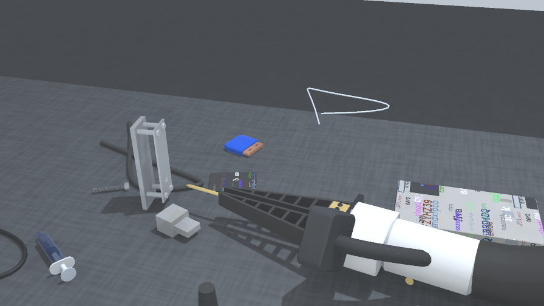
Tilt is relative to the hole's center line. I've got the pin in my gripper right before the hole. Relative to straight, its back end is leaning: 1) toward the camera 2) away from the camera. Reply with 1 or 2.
1

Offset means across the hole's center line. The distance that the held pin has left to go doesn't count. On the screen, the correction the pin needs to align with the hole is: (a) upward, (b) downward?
(a) upward

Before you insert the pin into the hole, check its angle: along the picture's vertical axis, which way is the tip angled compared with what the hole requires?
Up
